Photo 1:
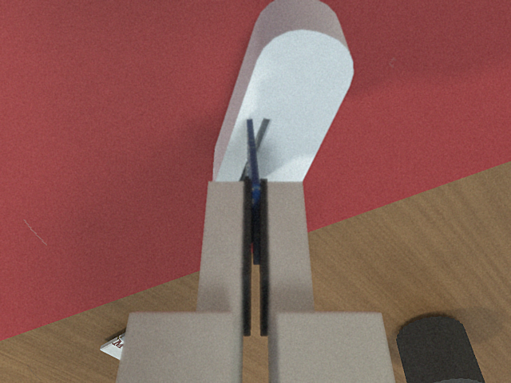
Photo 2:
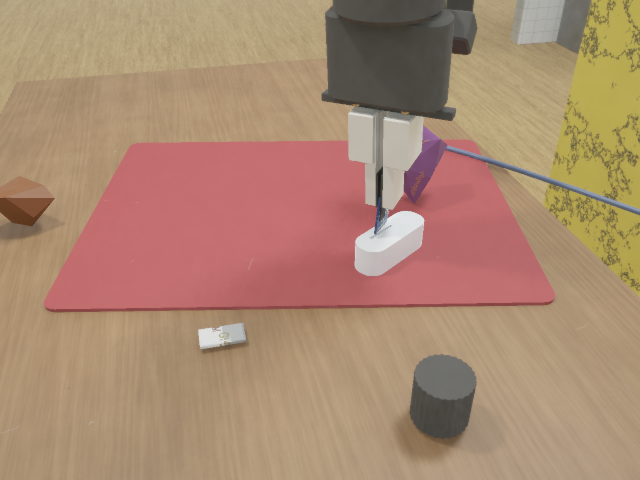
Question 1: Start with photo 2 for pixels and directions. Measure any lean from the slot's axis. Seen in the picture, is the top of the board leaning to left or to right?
right
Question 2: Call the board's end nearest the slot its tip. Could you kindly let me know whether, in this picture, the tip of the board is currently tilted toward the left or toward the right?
The tip is tilted toward the left.
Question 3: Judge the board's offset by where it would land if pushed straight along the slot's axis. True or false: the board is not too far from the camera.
False
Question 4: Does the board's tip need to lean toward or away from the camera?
It needs to lean away from the camera.
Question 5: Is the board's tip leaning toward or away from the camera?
It's leaning toward the camera.
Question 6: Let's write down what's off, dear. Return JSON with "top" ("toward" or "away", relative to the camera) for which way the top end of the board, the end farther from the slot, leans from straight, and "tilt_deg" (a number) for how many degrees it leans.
{"top": "away", "tilt_deg": 5}
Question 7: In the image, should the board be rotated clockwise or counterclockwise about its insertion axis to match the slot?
clockwise
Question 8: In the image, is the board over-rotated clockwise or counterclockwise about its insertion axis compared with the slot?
counterclockwise
